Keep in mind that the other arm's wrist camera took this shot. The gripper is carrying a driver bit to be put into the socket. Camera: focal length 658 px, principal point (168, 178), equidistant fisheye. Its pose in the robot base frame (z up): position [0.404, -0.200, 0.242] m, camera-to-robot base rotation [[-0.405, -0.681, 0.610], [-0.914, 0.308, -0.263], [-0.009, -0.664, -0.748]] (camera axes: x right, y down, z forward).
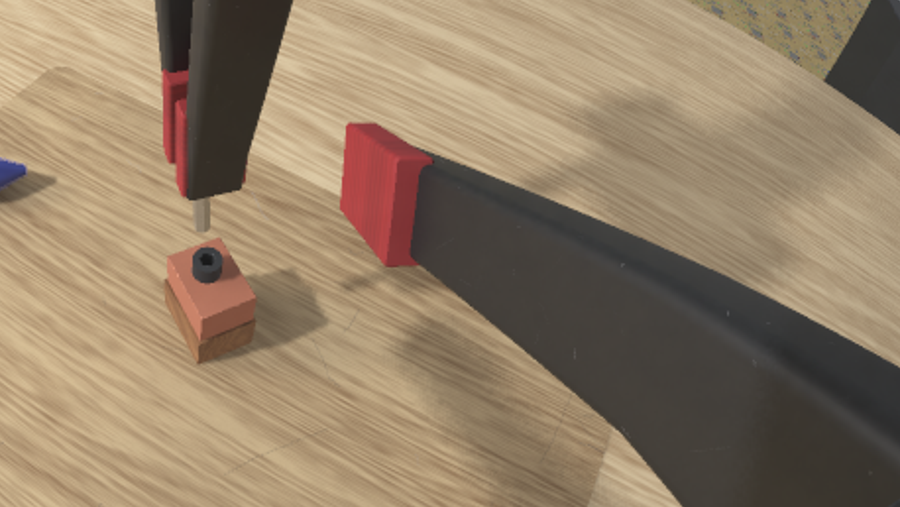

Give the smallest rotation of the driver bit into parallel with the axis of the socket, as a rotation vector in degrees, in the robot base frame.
[1, -6, 0]

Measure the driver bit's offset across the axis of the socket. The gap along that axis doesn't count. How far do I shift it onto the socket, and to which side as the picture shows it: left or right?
2.6 mm to the right

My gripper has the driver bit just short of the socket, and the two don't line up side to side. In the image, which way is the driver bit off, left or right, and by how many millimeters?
Left, 2.6 mm

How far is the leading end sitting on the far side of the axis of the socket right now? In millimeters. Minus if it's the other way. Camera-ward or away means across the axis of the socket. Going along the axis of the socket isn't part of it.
-1.4

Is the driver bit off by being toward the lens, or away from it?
Toward the lens, 1.4 mm.

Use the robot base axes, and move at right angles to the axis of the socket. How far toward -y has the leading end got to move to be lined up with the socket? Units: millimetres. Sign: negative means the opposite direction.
3.0

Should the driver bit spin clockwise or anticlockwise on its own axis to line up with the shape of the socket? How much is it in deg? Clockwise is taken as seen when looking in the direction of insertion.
Unclear from this view: probably between 10° clockwise and 26° anticlockwise. A closer look or another angle would help.

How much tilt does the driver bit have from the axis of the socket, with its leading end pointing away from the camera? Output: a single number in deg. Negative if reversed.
-5

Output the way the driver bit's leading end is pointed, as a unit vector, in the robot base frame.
[-0.10, -0.01, -0.99]

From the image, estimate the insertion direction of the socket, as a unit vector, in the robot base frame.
[0.00, 0.00, -1.00]
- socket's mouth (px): (207, 259)
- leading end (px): (202, 227)
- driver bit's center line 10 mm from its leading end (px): (201, 207)
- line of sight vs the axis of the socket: 35°
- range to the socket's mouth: 24.2 cm
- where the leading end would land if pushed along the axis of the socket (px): (200, 262)
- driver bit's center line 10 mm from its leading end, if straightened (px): (203, 209)
